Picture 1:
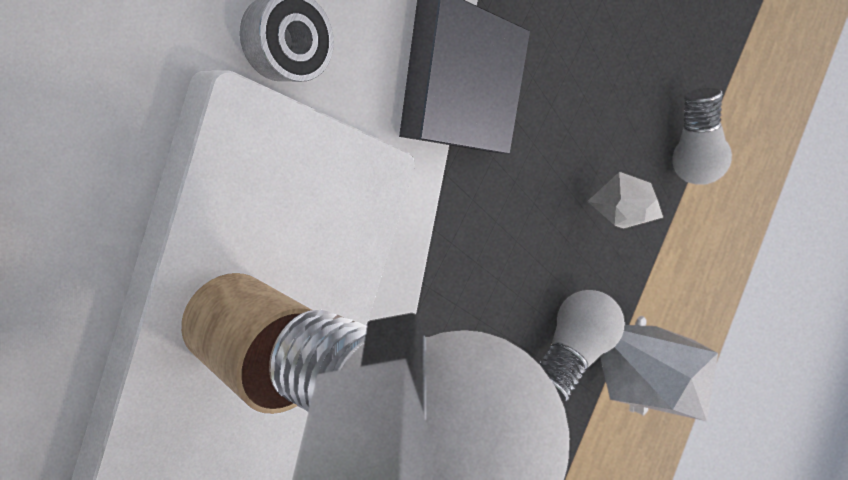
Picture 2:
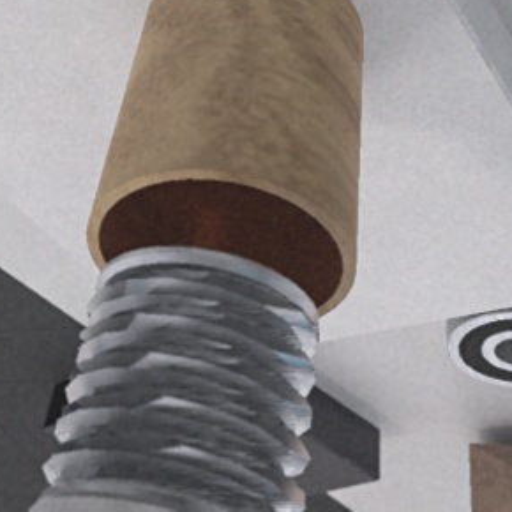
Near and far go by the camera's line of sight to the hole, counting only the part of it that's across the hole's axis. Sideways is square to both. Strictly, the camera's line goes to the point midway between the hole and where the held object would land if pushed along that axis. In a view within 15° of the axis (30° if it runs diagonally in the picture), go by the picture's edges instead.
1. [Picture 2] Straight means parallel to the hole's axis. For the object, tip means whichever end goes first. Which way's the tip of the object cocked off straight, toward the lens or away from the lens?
Toward
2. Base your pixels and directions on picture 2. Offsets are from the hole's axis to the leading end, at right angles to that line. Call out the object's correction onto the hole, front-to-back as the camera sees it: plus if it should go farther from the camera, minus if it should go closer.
-5 mm
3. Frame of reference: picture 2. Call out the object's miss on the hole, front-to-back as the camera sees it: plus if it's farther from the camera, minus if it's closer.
+5 mm
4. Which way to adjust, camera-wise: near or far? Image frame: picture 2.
Near.
